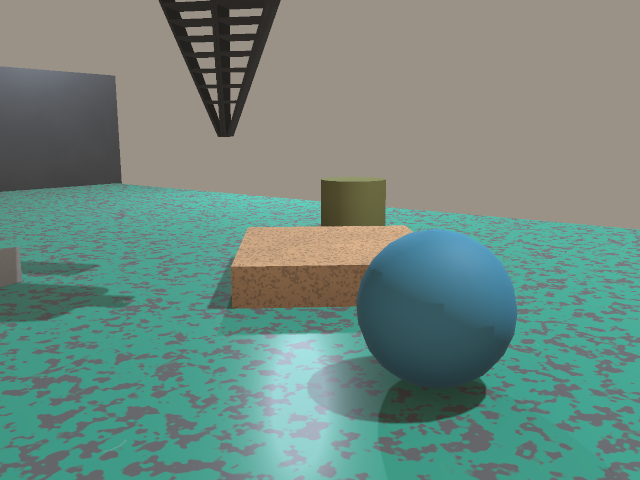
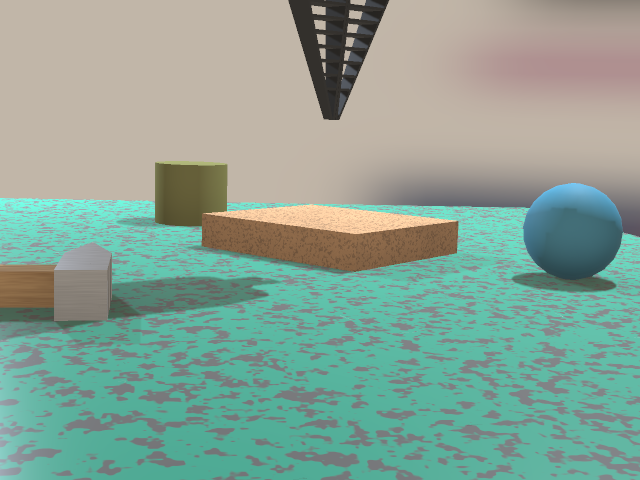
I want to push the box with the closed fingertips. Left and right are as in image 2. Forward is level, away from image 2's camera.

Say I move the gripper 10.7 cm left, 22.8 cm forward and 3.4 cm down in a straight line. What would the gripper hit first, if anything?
Nothing
